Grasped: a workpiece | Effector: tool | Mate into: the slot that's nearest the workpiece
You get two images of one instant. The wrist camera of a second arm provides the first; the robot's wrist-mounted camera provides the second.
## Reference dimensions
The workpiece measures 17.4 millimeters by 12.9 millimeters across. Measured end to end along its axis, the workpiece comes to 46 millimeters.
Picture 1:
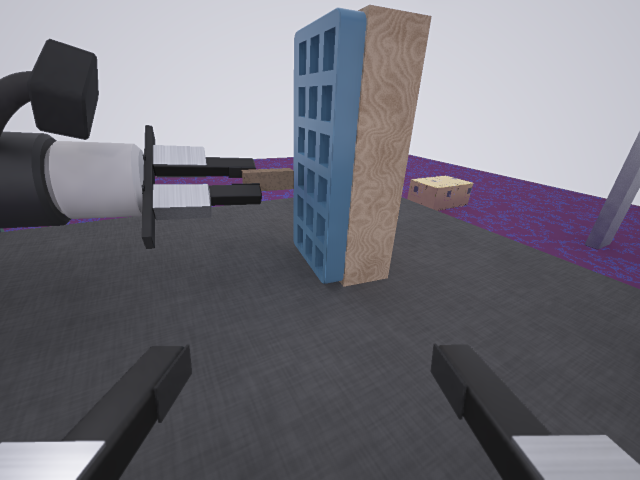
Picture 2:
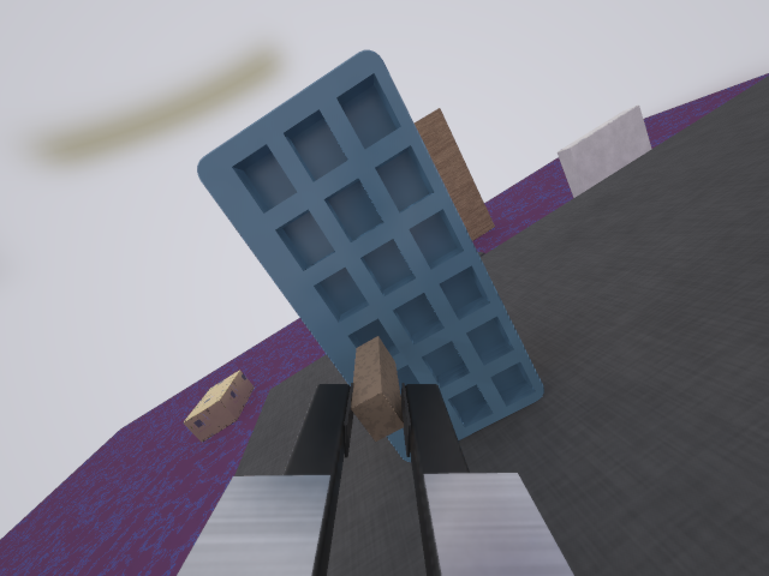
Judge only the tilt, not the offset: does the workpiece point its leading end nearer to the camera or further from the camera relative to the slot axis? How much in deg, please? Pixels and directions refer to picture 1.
0°
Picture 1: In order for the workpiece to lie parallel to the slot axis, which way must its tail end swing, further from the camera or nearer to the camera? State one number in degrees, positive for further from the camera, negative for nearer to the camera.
0
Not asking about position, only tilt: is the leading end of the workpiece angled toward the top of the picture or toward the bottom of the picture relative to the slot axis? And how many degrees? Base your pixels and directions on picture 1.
0°
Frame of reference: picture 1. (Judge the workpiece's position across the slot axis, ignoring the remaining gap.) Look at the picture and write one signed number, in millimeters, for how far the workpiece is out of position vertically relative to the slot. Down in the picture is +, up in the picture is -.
+1.8 mm
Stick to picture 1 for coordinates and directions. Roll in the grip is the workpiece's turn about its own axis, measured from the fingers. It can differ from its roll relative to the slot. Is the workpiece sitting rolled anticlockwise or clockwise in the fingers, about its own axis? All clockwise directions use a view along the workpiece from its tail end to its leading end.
anticlockwise
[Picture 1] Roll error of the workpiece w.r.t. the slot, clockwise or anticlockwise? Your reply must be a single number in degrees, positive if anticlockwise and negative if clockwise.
0
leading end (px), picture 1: (291, 178)
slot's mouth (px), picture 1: (300, 176)
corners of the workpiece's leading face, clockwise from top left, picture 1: (289, 167), (293, 170), (293, 189), (290, 185)
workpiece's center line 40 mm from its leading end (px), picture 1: (249, 180)
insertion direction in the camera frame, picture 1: [0.93, -0.13, 0.35]
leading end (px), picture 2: (376, 355)
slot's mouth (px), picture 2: (374, 344)
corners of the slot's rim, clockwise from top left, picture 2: (347, 335), (378, 318), (400, 352), (370, 368)
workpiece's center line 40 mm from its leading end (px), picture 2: (378, 407)
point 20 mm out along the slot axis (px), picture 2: (374, 363)
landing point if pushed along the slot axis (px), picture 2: (375, 346)
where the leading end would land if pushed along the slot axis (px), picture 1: (300, 178)
